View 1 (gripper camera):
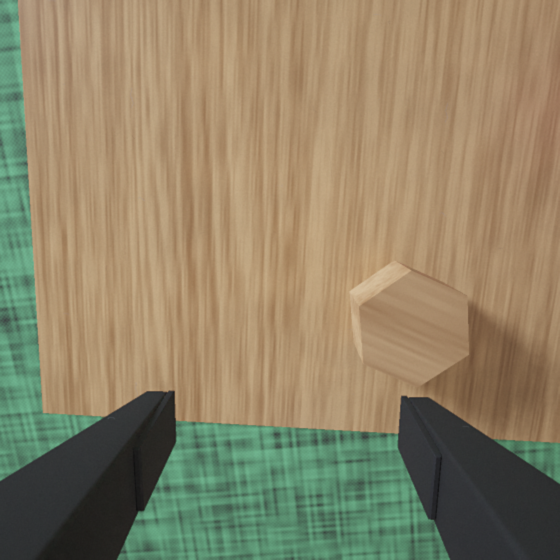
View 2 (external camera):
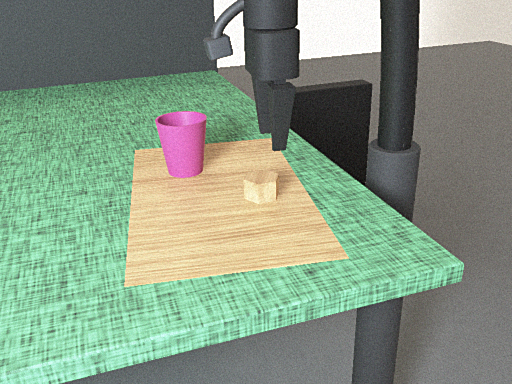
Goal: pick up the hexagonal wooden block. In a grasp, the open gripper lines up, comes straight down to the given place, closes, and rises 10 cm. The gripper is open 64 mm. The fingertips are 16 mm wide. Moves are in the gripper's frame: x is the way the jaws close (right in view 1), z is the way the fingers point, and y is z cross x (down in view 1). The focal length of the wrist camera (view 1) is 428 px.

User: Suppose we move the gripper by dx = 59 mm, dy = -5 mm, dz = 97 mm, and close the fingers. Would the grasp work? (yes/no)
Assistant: yes

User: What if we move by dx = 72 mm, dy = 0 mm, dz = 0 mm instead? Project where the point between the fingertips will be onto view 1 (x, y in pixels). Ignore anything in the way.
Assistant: (540, 424)

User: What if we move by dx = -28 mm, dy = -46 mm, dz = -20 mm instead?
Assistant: (164, 271)
